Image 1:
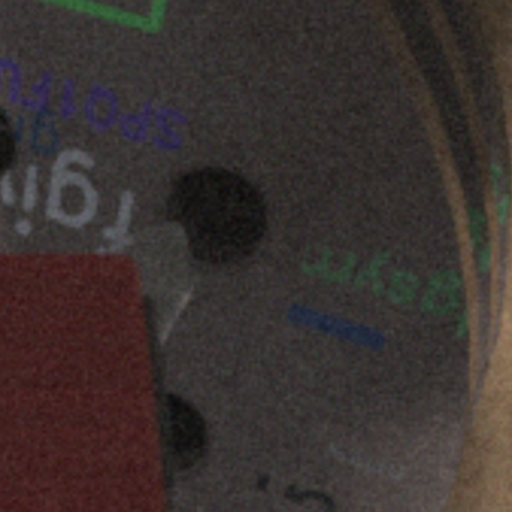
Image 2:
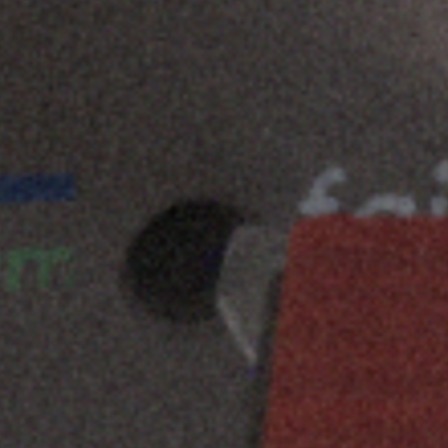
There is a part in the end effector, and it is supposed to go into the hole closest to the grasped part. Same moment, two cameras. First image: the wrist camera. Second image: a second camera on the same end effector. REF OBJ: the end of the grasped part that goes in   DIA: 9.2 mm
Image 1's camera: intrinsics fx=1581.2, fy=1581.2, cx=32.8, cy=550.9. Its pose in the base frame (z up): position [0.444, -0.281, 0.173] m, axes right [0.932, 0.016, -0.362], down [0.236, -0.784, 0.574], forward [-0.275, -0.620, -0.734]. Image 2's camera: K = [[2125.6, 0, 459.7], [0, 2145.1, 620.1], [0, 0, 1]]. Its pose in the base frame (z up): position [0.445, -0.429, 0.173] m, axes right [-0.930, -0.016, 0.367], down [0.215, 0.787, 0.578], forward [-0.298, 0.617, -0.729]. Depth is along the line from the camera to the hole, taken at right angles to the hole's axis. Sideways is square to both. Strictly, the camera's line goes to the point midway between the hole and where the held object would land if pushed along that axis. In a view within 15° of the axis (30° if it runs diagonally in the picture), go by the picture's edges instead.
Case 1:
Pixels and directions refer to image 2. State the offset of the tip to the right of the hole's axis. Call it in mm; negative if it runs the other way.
4
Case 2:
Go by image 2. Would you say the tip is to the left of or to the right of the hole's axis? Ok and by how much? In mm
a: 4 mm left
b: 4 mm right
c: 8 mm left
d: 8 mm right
b
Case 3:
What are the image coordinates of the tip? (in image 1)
[174, 232]
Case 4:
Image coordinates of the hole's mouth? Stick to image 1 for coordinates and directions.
[212, 221]
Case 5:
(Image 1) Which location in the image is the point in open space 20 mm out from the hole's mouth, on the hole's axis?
[149, 315]
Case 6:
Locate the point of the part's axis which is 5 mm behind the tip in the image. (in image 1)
[158, 256]
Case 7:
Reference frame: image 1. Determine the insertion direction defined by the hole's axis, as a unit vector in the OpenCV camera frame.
[0.36, -0.57, 0.73]
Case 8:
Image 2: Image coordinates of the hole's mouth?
[198, 268]
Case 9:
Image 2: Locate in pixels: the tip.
[245, 239]
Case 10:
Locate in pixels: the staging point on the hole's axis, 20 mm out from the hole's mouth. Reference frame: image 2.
[279, 404]
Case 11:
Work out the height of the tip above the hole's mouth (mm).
0
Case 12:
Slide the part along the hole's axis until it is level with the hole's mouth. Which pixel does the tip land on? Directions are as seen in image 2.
[244, 238]
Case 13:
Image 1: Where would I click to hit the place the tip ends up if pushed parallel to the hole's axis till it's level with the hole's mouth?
[174, 231]
